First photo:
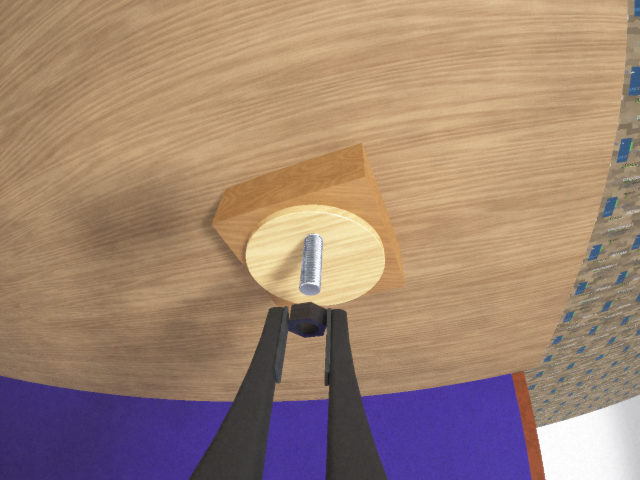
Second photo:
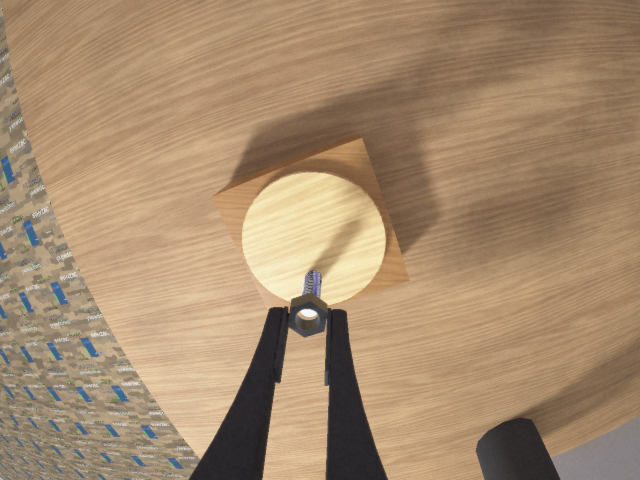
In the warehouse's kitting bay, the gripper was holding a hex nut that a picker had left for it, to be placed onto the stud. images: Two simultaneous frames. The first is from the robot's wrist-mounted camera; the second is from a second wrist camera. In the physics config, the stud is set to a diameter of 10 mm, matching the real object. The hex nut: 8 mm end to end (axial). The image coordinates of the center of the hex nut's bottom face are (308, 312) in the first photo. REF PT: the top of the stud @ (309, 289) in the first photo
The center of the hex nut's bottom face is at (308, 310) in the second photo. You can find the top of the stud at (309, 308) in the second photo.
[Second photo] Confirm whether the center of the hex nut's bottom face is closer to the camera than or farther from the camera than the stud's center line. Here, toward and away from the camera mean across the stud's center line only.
closer
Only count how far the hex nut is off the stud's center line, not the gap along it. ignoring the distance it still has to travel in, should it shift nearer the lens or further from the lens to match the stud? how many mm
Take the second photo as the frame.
further from the lens, 4.9 mm
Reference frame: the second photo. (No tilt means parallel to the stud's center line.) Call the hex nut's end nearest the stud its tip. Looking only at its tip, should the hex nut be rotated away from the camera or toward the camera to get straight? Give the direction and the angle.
Toward the camera, 3.2°
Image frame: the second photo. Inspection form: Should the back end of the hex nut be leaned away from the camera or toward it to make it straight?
The back end should be leaned 3.2° away from the camera.
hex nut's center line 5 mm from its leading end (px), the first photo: (307, 321)
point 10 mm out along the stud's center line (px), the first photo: (308, 307)
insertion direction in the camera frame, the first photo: [0.04, -0.70, 0.71]
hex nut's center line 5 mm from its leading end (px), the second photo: (307, 315)
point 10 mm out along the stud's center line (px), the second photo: (307, 320)
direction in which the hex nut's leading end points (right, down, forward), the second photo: [0.00, -0.32, 0.95]
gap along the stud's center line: 8.8 mm
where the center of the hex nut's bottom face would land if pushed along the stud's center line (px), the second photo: (309, 300)
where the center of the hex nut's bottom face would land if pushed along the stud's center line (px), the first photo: (309, 296)
